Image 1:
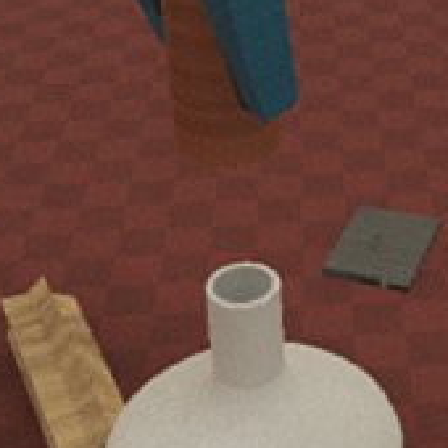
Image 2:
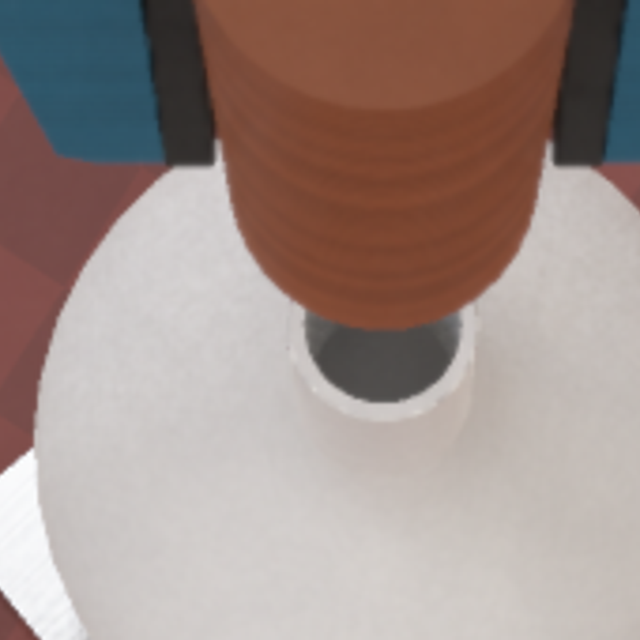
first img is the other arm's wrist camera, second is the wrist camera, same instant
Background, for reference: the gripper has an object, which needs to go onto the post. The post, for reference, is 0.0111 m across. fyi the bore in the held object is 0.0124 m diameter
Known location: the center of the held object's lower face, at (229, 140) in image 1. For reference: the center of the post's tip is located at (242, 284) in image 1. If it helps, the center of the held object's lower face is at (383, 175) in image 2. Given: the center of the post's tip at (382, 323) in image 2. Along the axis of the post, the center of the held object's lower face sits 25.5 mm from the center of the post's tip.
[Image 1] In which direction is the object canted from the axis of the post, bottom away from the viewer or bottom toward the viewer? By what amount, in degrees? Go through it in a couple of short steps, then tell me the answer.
Bottom at (229, 140)
10 mm back along its center line: (224, 77)
If it were straight, that would be at (224, 77)
The difference has a component of 0.0 px away from the viewer
At about 3.39 px/mm, that's 0.0 / 3.39 = 0.0 mm
Its rear end leans asin(0.0 / 10) = 0° that way
=> 0°
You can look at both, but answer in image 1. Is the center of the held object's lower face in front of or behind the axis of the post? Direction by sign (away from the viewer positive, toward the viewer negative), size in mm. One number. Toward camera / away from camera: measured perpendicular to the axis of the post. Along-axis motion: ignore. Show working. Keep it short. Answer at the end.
Image 1: bottom at (229, 140), post at (242, 284)
Image 2: bottom at (383, 175), post at (382, 323)
Let g be the gap along the axis, d the offset away from image 1's camera, and s the offset to the right in image 1
s ≈ -0.5 mm
In image 1 it looks 20.2 mm out along the axis: 0.8 g + 0.6 d = 20.2
In image 2 it looks 0.0 mm across the axis (right is positive): 0.88 d - 0.47 s = 0.0
Solving: g = 25.5 mm, d = -0.3 mm
=> -0.3
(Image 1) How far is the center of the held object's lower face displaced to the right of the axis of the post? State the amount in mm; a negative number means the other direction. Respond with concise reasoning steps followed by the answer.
Bottom at (229, 140), post at (242, 284)
Gap along the axis ≈ 25.5 mm
Pushed straight on, it lands at (239, 285)
Its miss has a component of 3.4 px to the left
Scale that way ≈ 6.73 px/mm
Offset = 3.4 / 6.73 = 0.5 mm
=> -0.5
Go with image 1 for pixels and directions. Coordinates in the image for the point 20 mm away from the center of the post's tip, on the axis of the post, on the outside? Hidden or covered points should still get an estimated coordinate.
(235, 172)
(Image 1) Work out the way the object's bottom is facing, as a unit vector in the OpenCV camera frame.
[-0.02, 0.88, 0.47]
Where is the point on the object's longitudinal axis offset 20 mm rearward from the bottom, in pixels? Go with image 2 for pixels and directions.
(384, 24)
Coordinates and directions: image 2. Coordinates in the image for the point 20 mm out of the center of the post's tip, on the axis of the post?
(383, 221)
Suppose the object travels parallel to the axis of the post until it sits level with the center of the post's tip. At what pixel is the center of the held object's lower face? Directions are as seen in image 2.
(383, 314)
